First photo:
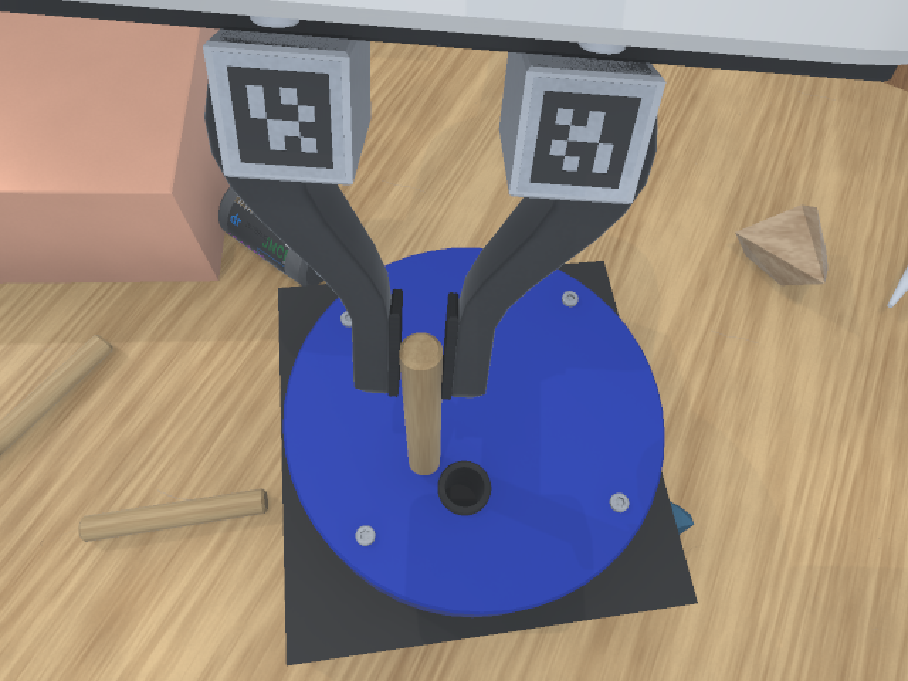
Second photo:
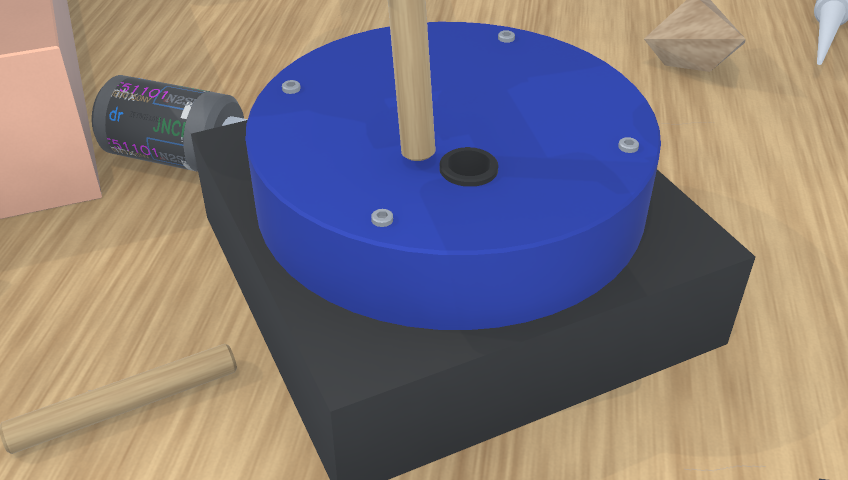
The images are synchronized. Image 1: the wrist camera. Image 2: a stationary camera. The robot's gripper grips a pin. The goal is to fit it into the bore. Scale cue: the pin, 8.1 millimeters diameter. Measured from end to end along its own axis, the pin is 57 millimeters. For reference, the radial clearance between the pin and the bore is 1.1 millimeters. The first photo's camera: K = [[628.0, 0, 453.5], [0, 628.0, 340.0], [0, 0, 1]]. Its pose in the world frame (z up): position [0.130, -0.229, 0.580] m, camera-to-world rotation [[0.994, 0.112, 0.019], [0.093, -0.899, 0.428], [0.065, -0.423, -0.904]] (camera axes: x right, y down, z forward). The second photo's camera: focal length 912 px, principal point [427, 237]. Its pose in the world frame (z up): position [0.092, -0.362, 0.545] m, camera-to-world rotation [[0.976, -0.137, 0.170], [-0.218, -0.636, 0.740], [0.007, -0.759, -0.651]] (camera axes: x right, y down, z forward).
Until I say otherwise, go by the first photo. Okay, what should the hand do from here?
Swing the pin's top 2° right and 6° toward the bottom of the picture, pivoting on its tip. Shift the pin 11 mm right and 6 mm toward the bottom of the picture. Then slide it straight in.
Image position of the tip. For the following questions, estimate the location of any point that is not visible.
[424, 461]
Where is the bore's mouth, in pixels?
[464, 486]
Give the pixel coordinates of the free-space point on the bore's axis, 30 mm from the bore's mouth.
[476, 456]
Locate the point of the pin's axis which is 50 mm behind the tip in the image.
[421, 368]
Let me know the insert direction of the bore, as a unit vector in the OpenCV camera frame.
[-0.06, 0.42, 0.90]
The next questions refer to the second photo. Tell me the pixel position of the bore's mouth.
[469, 163]
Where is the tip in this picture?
[418, 154]
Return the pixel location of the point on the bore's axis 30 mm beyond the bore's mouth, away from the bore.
[474, 49]
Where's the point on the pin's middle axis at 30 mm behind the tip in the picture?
[409, 35]
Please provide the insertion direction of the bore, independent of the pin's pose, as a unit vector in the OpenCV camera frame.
[-0.01, 0.76, 0.65]
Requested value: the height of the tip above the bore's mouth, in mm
1 mm
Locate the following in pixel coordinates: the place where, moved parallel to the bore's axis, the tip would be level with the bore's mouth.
[418, 156]
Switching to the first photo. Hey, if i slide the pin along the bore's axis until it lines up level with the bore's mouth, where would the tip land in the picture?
[424, 462]
